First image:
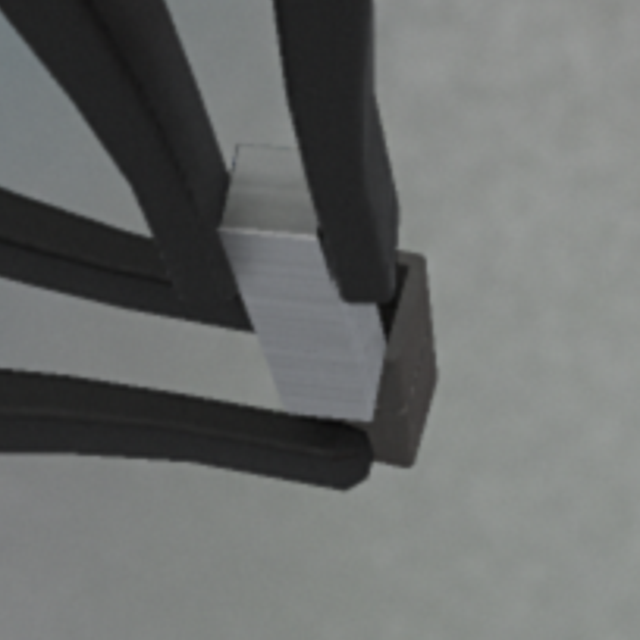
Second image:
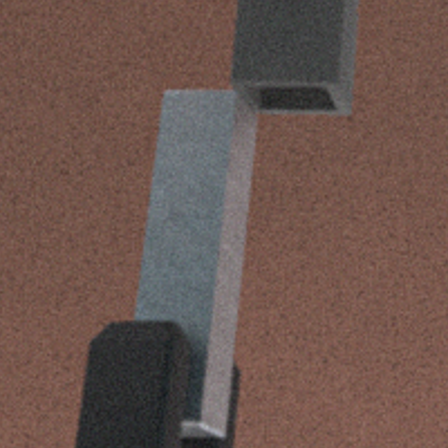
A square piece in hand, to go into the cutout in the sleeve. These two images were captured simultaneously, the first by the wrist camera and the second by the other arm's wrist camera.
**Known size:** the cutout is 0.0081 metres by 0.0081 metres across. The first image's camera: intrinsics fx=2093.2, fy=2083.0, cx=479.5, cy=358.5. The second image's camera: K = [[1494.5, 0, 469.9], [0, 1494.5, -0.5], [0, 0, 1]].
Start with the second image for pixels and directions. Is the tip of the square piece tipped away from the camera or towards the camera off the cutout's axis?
Away
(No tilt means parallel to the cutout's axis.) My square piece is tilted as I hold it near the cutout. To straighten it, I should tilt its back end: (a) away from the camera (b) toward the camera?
a
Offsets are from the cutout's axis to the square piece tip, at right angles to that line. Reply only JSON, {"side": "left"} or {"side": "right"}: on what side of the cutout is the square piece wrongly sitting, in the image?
{"side": "left"}
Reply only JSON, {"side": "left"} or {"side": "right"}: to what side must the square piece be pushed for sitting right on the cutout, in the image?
{"side": "right"}
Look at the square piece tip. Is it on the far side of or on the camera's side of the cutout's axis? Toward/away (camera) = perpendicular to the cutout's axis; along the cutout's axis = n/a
Far side
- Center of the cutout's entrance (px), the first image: x=353, y=296
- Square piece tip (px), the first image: x=336, y=379
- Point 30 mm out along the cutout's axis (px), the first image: x=322, y=114
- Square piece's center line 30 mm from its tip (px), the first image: x=281, y=203
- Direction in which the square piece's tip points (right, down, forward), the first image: [0.07, 0.44, 0.90]
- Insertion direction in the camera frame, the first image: [0.02, 0.43, 0.90]
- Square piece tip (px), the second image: x=211, y=102
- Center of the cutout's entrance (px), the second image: x=292, y=98
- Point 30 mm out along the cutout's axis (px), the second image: x=266, y=407
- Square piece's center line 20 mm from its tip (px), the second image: x=188, y=300
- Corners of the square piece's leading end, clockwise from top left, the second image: x=163, y=90, x=236, y=89, x=257, y=115, x=187, y=116
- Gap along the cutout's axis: 0 mm
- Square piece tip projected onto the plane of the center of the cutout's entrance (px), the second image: x=212, y=99
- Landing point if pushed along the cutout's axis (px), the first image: x=337, y=380
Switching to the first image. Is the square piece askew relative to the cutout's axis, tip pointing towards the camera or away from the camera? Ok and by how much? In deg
Towards, 1 degree
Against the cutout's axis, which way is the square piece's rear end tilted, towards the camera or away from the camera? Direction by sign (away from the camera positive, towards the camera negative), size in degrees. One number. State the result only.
1
